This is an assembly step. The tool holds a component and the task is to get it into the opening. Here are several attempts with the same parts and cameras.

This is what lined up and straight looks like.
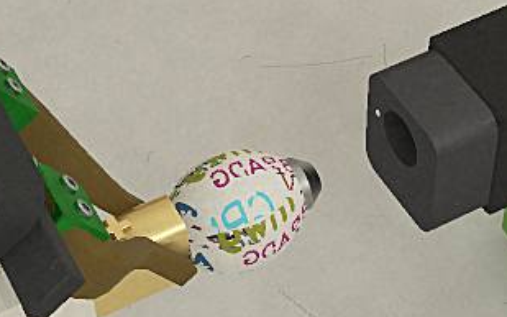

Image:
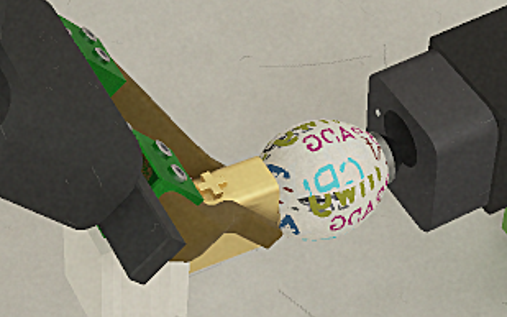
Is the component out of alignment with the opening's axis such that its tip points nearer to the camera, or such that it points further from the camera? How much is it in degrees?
5° further
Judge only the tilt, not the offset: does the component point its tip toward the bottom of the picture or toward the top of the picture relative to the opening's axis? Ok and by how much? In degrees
3° down
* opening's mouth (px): [400, 138]
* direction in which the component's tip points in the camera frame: [0.89, -0.28, 0.37]
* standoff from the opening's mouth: 2.9 mm

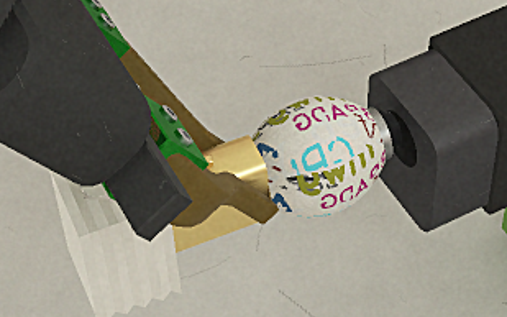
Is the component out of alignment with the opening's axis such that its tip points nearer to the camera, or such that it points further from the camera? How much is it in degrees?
4° nearer
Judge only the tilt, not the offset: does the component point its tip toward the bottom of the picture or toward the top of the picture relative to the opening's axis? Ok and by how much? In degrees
3° down
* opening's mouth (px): [400, 138]
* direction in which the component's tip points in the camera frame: [0.92, -0.31, 0.22]
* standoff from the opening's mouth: 1.0 mm

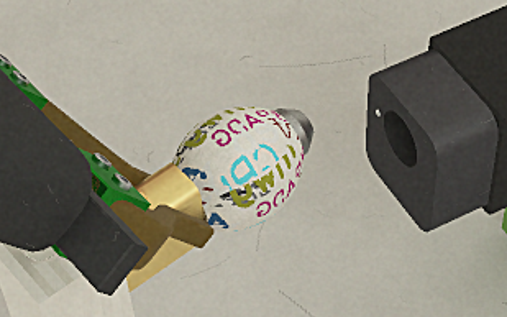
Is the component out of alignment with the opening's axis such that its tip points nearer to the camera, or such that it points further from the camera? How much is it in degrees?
5° further
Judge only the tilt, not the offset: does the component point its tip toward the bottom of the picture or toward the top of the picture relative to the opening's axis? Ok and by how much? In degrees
10° up
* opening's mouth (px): [400, 138]
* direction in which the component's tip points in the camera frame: [0.78, -0.50, 0.38]
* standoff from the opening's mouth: 21.5 mm

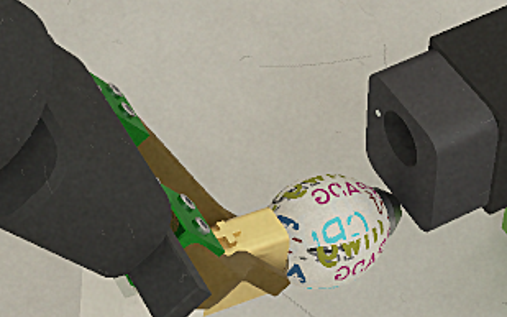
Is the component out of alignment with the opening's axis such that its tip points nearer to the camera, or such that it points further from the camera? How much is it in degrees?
9° further
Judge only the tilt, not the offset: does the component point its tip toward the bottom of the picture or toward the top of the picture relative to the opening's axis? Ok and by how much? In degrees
5° down
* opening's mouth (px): [400, 138]
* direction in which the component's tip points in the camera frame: [0.88, -0.24, 0.42]
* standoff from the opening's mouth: 0.9 mm

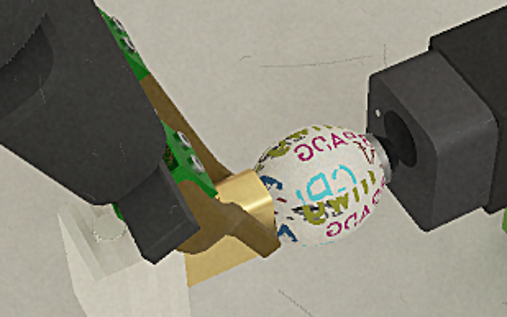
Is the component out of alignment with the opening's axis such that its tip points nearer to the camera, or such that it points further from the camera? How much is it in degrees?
0°
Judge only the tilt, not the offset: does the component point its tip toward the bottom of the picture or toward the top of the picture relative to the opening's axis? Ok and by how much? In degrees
0°
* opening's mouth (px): [400, 138]
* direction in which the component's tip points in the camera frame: [0.89, -0.36, 0.29]
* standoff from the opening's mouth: 2.2 mm

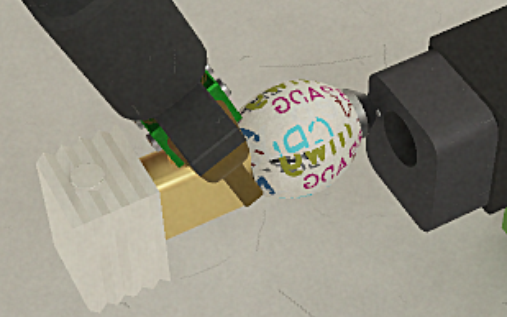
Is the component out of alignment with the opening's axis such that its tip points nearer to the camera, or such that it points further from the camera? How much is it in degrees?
0°
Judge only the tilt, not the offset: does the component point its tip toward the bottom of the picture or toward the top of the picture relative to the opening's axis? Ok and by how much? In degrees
0°
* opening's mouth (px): [400, 138]
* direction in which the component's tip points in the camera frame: [0.89, -0.36, 0.29]
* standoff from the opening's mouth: 2.0 mm

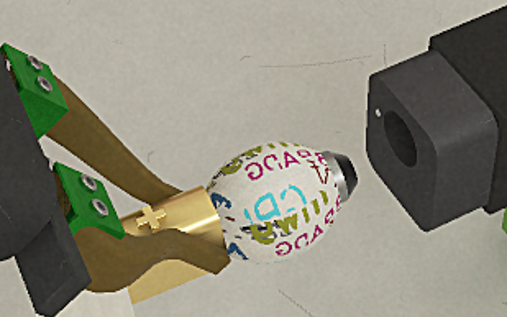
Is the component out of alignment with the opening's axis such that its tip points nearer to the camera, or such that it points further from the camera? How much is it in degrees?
5° nearer
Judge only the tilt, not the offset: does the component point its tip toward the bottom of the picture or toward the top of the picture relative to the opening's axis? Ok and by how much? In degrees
1° down
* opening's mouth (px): [400, 138]
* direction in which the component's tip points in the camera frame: [0.92, -0.35, 0.19]
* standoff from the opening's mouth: 16.1 mm
